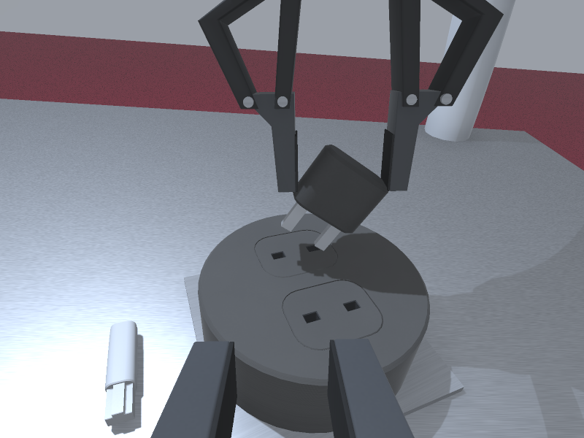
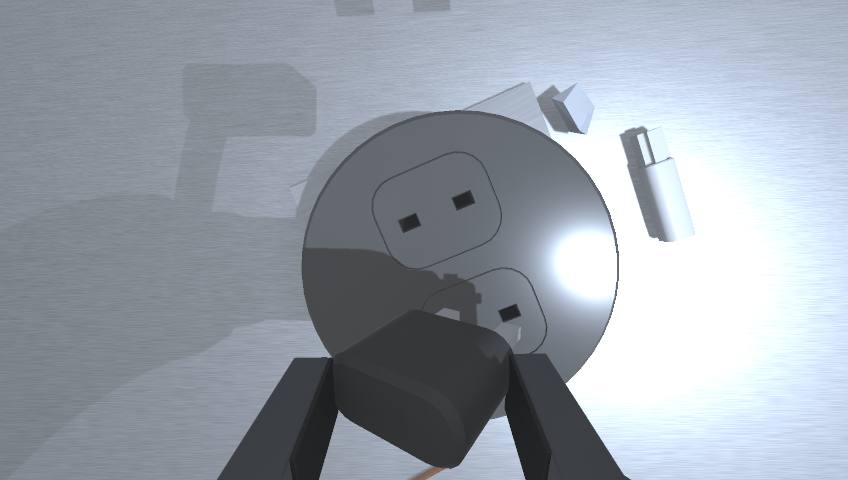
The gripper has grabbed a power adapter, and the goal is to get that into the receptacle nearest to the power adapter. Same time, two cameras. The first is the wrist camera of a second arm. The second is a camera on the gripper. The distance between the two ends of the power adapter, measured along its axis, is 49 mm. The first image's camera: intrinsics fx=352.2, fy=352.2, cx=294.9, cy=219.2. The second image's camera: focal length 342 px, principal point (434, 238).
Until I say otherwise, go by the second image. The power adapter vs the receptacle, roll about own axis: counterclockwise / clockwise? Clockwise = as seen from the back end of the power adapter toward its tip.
Clockwise

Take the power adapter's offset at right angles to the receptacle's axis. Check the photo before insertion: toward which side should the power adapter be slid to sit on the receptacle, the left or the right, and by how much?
The right, 1 mm

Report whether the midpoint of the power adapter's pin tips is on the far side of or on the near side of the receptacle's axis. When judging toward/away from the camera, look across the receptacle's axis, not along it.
Near side

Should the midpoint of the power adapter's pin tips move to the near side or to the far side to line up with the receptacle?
Far side
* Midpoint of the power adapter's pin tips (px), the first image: (302, 237)
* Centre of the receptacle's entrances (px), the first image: (296, 251)
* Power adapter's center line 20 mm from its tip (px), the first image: (324, 210)
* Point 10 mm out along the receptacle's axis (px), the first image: (297, 238)
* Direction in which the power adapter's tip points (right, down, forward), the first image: [-0.57, 0.73, 0.38]
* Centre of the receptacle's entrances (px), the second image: (482, 323)
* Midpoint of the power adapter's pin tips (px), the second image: (480, 321)
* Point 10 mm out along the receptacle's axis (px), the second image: (485, 333)
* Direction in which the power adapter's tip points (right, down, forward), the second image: [0.55, -0.21, 0.81]
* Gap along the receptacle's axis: 16 mm
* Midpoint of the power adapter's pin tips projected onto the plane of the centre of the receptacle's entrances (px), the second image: (477, 306)
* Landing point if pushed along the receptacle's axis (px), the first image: (299, 259)
